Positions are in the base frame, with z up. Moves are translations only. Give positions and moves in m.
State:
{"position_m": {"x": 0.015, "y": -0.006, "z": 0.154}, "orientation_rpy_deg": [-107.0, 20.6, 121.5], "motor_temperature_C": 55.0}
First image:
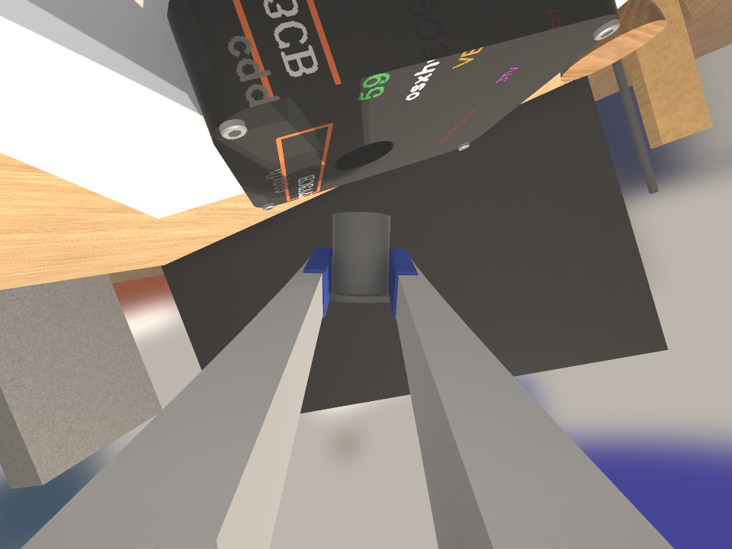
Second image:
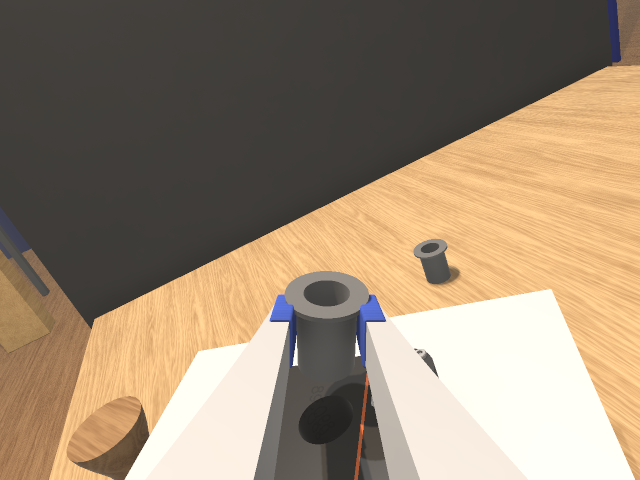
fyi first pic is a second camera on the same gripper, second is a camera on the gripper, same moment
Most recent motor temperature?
55.0 C
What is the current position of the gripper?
{"x": 0.015, "y": -0.006, "z": 0.154}
